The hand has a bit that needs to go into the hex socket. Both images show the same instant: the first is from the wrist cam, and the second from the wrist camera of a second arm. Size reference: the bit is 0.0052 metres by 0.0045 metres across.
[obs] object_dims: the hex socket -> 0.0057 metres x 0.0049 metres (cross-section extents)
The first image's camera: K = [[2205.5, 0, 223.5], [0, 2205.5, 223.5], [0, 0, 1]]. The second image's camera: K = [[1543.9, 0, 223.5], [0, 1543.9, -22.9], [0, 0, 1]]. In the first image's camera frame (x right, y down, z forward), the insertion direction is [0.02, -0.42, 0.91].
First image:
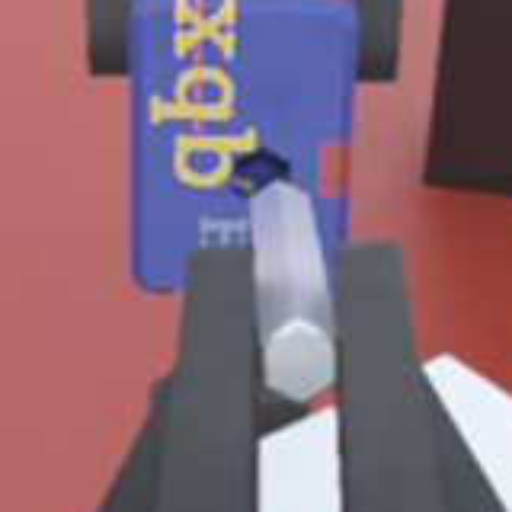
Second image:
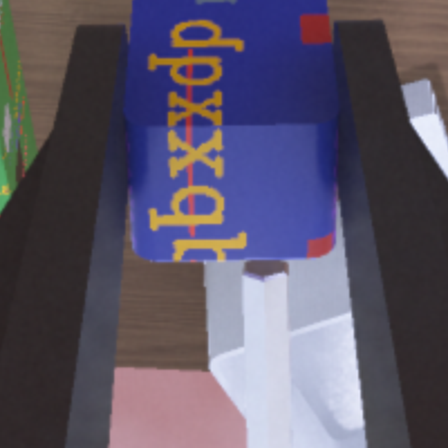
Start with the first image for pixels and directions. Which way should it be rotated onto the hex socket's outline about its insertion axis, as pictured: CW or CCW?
CW
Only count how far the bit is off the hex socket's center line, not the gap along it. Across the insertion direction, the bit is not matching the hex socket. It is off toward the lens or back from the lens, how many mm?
Toward the lens, 2.2 mm.
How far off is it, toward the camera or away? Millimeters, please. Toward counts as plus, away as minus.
+2.2 mm
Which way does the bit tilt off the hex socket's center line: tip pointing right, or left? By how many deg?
Left, 1 degree
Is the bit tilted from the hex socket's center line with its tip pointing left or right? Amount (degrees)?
Left, 1 degree
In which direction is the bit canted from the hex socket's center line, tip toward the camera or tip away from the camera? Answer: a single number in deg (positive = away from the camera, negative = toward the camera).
14
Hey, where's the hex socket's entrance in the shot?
(260,177)
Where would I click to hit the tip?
(279,212)
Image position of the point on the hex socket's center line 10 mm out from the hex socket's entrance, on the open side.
(260,228)
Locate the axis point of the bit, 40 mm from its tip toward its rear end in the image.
(296,336)
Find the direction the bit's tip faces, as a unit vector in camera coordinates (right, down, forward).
[0.00, -0.19, 0.98]
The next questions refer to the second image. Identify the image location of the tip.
(265,266)
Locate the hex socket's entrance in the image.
(249,161)
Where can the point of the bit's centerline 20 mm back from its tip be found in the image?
(269,437)
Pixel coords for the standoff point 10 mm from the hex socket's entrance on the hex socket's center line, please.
(250,238)
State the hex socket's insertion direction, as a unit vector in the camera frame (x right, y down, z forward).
[-0.02, -0.85, -0.52]
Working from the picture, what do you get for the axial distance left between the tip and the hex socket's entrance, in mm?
11.8 mm
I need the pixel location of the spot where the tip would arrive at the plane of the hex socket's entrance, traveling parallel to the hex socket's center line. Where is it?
(265,174)
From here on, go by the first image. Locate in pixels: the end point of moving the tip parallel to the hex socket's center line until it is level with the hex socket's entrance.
(278,153)
